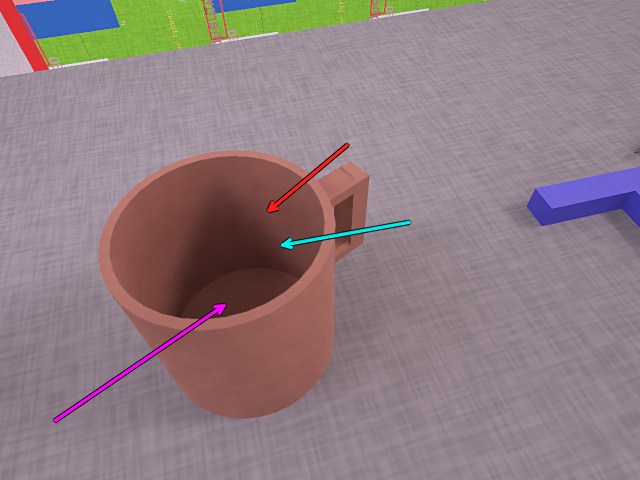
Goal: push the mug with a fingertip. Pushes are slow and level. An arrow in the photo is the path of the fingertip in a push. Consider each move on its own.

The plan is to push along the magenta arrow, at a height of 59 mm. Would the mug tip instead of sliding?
No.

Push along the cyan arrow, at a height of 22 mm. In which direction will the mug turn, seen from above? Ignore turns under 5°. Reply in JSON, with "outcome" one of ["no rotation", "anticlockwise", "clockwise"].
{"outcome": "anticlockwise"}

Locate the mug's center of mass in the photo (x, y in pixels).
(252, 289)
